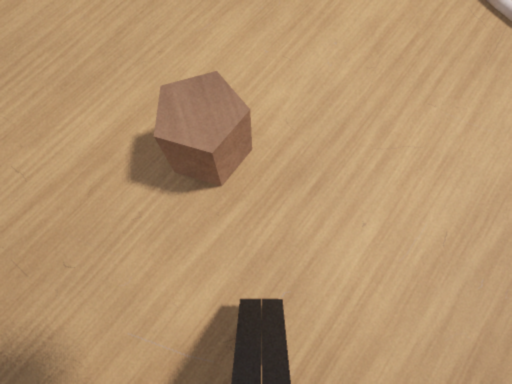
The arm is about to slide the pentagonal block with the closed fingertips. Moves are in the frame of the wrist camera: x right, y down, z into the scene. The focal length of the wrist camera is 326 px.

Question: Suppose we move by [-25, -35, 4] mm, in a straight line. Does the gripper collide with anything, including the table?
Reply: No.

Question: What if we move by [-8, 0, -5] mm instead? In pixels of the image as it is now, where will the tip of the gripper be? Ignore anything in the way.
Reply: [239, 319]
